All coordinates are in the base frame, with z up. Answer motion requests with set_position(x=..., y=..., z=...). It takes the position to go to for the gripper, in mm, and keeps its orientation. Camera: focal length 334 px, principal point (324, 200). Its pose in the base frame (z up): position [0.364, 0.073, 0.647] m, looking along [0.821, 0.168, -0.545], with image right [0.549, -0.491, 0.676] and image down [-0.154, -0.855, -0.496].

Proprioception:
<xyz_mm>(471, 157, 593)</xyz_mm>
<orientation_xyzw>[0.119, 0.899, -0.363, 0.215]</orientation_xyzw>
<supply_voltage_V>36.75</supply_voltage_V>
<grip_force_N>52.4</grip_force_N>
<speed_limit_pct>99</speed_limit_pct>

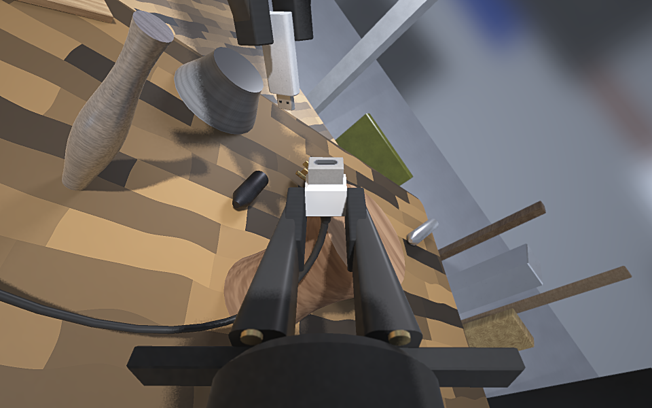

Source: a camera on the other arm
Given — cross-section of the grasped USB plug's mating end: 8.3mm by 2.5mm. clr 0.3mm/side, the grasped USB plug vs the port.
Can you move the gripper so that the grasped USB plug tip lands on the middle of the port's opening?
set_position(x=464, y=124, z=600)

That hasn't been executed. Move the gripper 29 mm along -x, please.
set_position(x=442, y=157, z=593)
